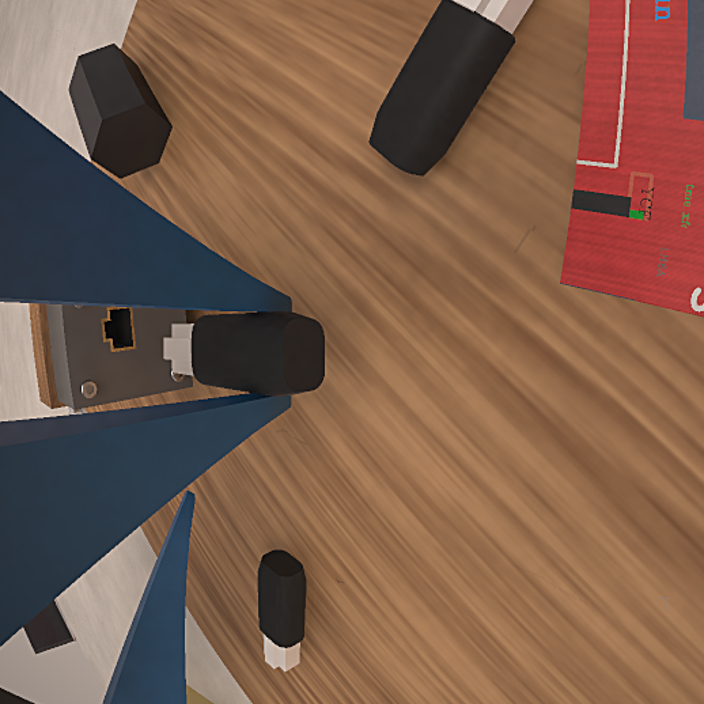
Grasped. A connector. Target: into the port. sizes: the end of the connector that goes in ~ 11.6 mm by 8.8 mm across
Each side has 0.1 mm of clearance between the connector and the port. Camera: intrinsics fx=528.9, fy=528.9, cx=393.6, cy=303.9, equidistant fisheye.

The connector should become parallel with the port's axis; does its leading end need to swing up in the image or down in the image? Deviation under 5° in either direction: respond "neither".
neither
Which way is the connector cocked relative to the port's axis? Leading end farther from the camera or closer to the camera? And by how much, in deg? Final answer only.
1° farther
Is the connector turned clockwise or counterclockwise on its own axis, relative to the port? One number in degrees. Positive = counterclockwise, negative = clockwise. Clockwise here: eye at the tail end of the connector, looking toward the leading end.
-7
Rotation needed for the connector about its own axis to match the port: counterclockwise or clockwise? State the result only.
Counterclockwise
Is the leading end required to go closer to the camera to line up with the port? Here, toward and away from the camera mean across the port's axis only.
Yes
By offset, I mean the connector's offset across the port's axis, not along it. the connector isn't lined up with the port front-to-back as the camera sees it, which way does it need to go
forward, toward the camera
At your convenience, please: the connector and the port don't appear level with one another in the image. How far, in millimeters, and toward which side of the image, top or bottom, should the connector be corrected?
Toward the top, 4.0 mm
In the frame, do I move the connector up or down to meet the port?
up
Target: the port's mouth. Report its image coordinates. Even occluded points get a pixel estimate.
(121, 328)
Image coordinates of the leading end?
(183, 348)
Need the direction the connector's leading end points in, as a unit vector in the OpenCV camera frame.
[-0.75, 0.04, 0.66]
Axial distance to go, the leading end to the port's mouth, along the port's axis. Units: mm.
39.9 mm
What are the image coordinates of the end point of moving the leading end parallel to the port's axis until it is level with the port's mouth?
(126, 341)
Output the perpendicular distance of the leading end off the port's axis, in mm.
4.4
